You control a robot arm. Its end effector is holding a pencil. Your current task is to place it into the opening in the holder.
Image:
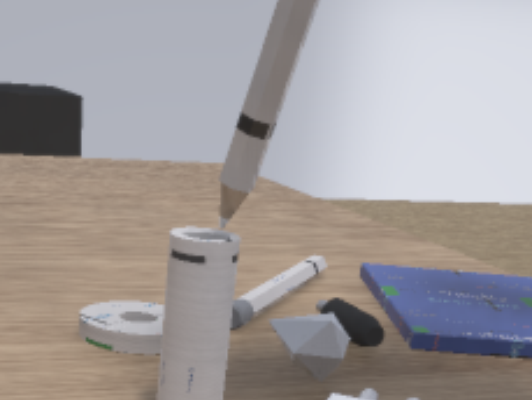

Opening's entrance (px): (205, 234)
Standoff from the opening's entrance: 1.9 mm
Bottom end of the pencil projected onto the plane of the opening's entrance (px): (220, 234)
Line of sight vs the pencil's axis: 70°
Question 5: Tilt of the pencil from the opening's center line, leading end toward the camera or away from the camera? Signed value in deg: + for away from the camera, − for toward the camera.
+10
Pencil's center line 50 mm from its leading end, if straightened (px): (241, 31)
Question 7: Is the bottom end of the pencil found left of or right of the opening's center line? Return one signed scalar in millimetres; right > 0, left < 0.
+4.3
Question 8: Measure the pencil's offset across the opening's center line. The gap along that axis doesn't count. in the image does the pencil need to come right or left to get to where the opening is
left
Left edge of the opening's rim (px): (182, 232)
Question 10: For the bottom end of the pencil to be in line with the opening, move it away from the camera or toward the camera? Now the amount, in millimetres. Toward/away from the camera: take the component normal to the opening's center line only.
Unclear from this view: somewhere between 12.0 mm toward and 2.0 mm away. A closer look or another angle would help.
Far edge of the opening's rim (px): (205, 230)
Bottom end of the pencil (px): (221, 227)
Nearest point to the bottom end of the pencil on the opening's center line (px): (205, 227)
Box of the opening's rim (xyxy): [182, 229, 227, 239]
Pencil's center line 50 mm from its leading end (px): (283, 44)
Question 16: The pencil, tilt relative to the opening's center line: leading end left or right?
Left
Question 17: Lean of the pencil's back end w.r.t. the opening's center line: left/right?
Right
